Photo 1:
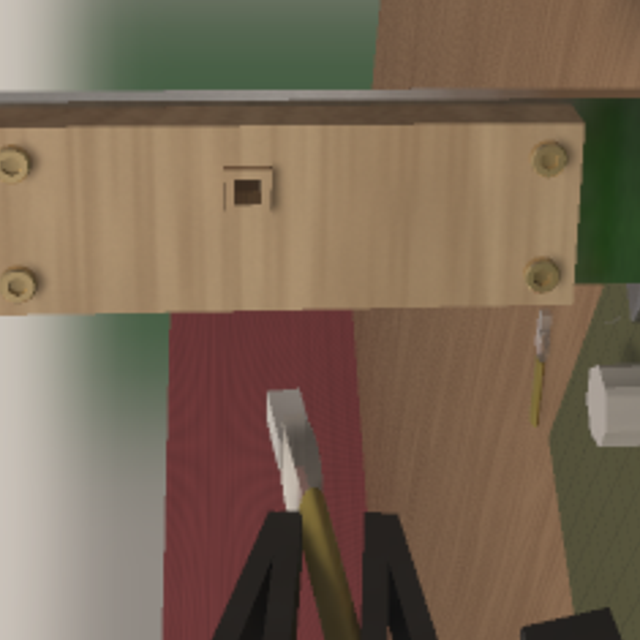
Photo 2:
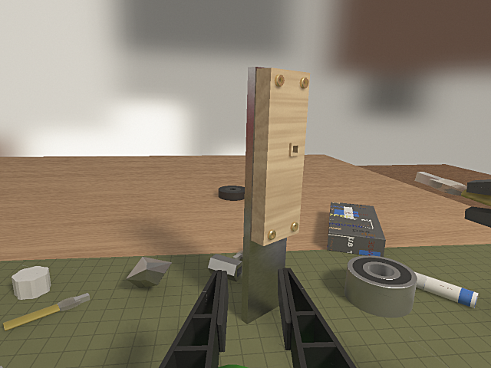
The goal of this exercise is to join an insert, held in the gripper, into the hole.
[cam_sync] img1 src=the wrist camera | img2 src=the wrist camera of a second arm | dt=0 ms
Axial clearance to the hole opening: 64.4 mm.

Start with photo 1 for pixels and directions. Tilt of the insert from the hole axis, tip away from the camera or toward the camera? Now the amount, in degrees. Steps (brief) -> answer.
If it were straight, the insert would be seen about 29° from end-on
It's seen about 40° from end-on
Its tail end leans 40 - 29 = 11° away from the camera, so its tip points toward the camera
So: toward, 11°

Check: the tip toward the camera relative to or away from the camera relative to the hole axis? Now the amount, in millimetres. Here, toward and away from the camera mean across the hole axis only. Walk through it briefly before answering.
Photo 1: tip at (282, 402), hole at (247, 192)
Photo 2: tip at (418, 176), hole at (295, 149)
Let g be the gap along the axis, d the offset away from photo 1's camera, and s the offset to the right in photo 1
s ≈ 2.9 mm
In photo 1 it looks 23.6 mm out along the axis: 0.35 g + 0.94 d - 0.02 s = 23.6
In photo 2 it looks 50.3 mm out along the axis: 0.78 g - 0.61 d + 0.14 s = 50.3
Solving: g = 64.8 mm, d = 1.0 mm
So: away, 1.0 mm

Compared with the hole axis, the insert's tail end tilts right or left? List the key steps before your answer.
Tip at (282, 402)
30 mm back along its center line: (333, 601)
If it were straight, that would be at (294, 558)
The difference has a component of 37.5 px right
At about 10.68 px/mm, that's 37.5 / 10.68 = 3.5 mm
Its tail end leans asin(3.5 / 30) = 7° that way, so its tip points left
So: right
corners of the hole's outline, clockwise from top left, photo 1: (234, 179), (261, 179), (261, 204), (234, 205)
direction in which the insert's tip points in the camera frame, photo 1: [-0.22, -0.47, 0.86]
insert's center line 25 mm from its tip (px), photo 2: (486, 199)
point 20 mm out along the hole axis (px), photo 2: (326, 154)
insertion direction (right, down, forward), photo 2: [-0.67, -0.20, 0.71]
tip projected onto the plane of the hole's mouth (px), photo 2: (294, 154)
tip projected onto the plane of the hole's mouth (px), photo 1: (267, 196)
